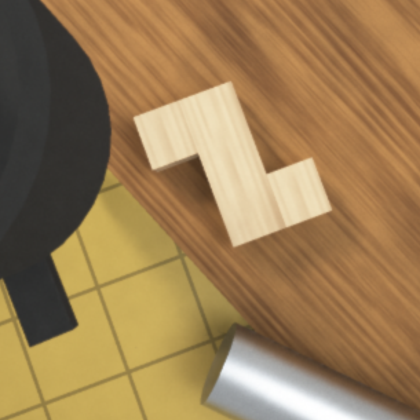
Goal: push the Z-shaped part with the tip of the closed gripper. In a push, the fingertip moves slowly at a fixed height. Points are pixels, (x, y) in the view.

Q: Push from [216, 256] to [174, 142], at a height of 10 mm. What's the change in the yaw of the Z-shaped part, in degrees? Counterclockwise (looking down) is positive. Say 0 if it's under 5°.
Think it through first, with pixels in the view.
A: In the view, it goes mostly up.
The center of mass is at [231, 165].
The push's line passes left of the center of mass.
Pushing up, left of the center of mass, turns it clockwise.
Answer: -15
